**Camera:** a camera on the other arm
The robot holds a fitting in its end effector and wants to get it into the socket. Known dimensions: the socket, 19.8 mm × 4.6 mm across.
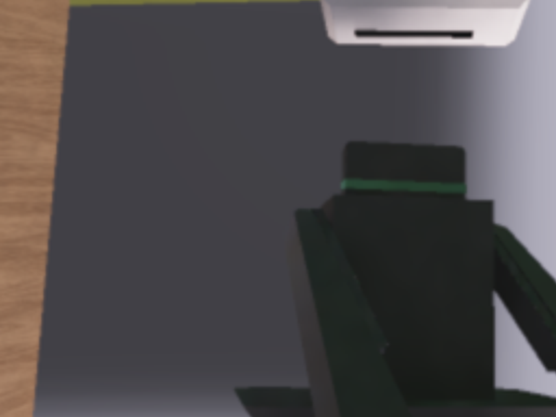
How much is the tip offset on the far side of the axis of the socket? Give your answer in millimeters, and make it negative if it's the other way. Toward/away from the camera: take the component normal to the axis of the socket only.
0
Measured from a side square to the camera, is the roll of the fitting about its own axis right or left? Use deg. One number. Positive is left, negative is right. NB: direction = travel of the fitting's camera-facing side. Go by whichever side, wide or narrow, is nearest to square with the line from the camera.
-11
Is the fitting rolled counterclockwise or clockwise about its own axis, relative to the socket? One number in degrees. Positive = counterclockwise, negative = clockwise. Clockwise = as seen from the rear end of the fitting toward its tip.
-11
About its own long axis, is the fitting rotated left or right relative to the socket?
Right
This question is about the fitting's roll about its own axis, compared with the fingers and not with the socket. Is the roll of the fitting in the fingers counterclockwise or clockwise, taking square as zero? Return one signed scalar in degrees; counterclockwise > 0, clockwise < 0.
18
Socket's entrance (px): (414, 34)
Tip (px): (404, 145)
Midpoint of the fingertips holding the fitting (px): (396, 226)
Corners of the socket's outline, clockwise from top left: (353, 29), (474, 30), (472, 38), (354, 37)
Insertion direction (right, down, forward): [0.01, -0.95, 0.31]
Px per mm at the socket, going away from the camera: 1.7
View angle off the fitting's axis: 80 deg
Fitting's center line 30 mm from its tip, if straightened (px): (402, 341)
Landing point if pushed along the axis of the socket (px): (405, 34)
